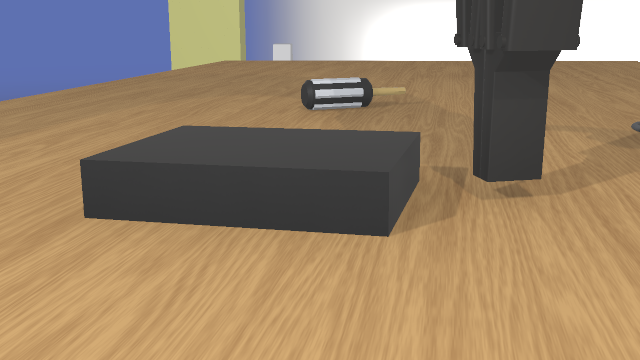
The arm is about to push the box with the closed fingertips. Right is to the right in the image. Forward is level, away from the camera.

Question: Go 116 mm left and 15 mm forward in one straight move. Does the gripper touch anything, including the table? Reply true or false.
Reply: true
